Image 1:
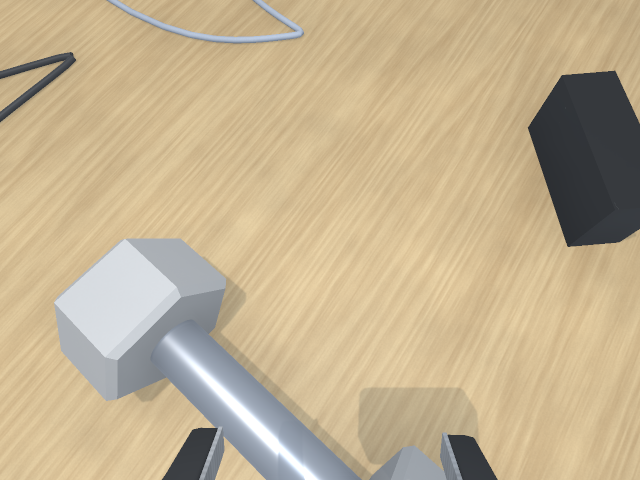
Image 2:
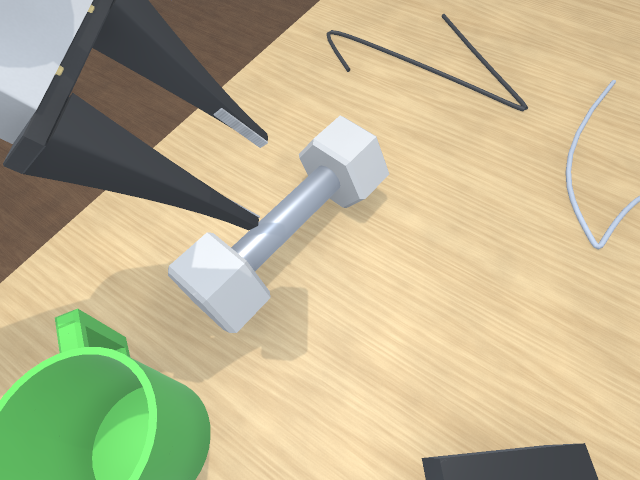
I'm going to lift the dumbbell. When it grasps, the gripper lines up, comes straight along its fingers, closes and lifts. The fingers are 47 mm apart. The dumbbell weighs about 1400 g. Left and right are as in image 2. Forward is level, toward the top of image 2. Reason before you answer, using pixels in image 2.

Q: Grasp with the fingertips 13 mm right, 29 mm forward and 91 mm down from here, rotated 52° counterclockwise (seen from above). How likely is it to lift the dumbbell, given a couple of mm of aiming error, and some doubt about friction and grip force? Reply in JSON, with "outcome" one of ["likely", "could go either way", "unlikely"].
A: Open fingertips: (274, 207) and (321, 240)
Their height above the table: 26 mm
Way in: clear.
The fingers overlap it by 24 mm from their tips.
Width at the pads: 23 mm
Once gripped, the pads press on it head-on.
Weight: about 1400 g
Center of mass: (286, 218)
The pads can hold that.
Answer: {"outcome": "likely"}
